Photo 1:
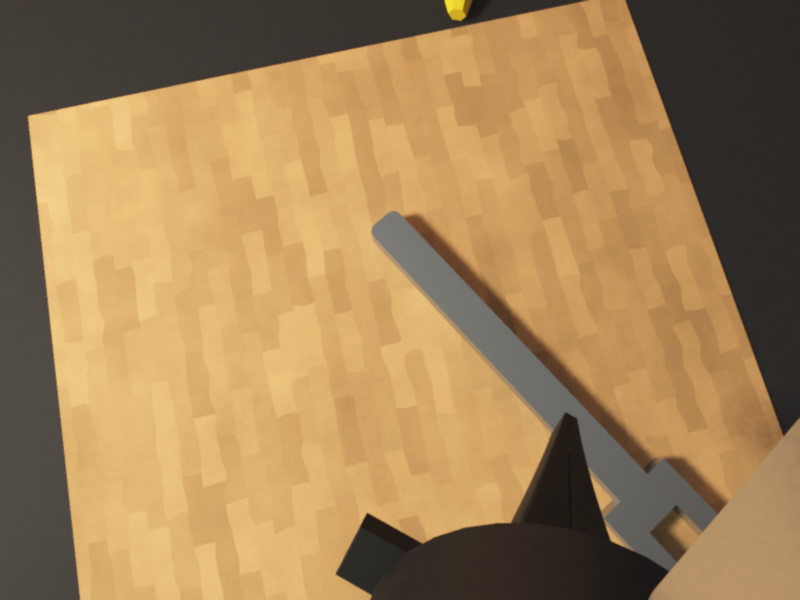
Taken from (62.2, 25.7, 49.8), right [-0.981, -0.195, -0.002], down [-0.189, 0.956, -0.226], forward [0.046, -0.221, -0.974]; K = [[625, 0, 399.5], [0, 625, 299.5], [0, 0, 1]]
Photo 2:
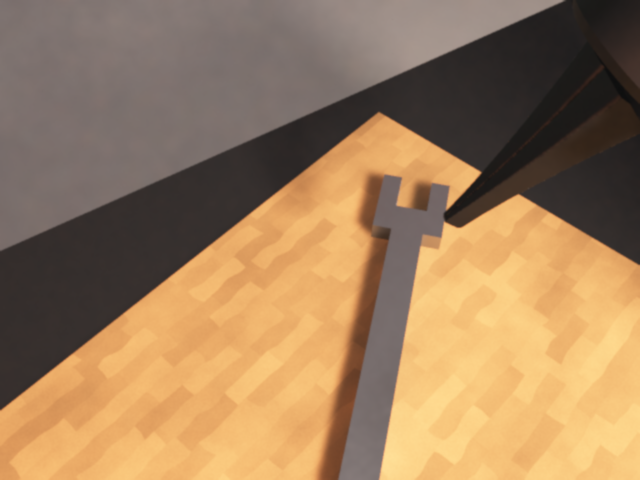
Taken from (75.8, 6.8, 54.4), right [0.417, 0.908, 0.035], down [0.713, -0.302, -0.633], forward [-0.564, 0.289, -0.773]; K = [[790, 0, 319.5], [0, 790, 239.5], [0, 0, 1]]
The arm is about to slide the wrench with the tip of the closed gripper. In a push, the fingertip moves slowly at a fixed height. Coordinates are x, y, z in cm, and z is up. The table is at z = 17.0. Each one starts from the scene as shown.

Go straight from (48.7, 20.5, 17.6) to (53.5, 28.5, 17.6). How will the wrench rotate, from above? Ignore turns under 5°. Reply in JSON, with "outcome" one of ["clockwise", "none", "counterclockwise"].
{"outcome": "clockwise"}

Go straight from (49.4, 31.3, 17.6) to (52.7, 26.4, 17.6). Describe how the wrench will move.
It slides along with almost no turn.
